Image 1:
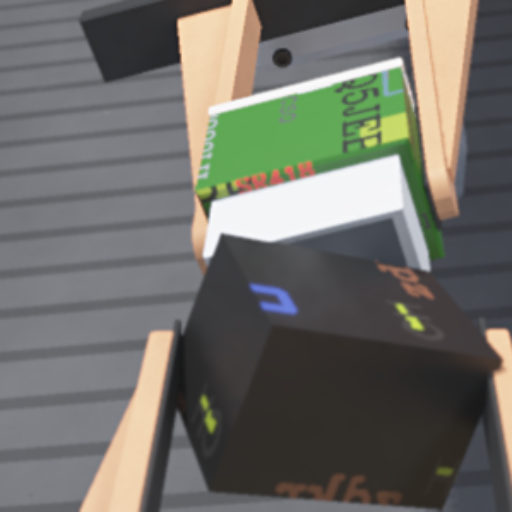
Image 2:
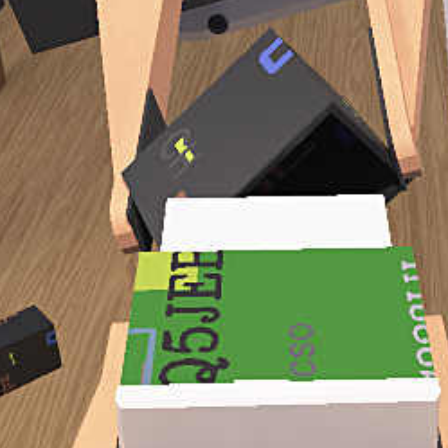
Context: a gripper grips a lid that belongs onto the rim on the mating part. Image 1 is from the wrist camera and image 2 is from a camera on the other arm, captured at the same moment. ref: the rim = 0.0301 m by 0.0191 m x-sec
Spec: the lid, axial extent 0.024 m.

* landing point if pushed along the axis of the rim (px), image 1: (302, 287)
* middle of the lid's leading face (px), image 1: (301, 321)
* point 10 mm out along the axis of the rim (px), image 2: (275, 211)

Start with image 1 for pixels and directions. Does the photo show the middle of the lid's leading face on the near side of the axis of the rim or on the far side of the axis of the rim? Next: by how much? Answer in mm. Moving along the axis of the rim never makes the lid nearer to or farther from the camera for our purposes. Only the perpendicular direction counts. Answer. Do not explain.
far side, 0.7 mm

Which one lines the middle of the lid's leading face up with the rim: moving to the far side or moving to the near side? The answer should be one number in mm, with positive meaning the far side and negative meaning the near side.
-0.7
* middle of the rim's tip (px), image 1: (320, 284)
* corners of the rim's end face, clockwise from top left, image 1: (203, 257), (402, 207), (434, 309), (243, 355)
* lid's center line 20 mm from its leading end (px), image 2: (247, 150)

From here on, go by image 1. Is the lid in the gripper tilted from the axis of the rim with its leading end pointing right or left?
left

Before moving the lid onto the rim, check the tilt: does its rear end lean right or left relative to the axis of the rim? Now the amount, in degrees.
right, 20°
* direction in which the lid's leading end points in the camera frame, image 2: [0.39, 0.41, -0.83]
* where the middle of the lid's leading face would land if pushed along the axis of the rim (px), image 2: (295, 251)

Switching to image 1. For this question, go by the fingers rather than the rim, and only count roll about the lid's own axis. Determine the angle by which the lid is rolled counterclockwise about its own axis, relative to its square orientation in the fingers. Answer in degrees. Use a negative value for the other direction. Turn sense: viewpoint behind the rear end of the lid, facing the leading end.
-21

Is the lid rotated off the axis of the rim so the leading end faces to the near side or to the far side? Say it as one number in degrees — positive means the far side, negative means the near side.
+8

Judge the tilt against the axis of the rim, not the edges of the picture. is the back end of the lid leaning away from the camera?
no
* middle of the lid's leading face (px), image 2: (294, 219)
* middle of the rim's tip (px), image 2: (276, 252)

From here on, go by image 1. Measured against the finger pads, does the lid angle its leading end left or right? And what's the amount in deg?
left, 20°
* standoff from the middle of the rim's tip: 7.6 mm

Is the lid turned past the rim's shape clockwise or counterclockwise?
clockwise
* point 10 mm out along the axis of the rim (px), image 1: (319, 329)
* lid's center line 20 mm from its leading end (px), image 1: (350, 402)
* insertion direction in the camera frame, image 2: [0.03, 0.42, -0.91]
